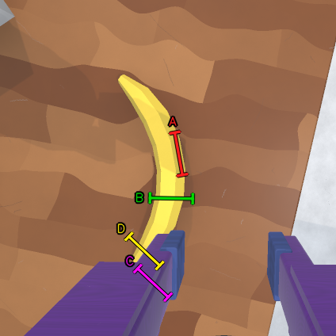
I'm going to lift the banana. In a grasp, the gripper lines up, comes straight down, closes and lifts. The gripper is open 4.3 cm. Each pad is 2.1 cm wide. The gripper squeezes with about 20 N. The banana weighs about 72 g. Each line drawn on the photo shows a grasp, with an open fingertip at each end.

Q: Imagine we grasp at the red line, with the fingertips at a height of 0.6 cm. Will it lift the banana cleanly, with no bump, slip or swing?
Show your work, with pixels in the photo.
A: Open fingertips: (174, 132) and (182, 174)
Way in: a finger hits the banana at (175, 178).
Answer: No
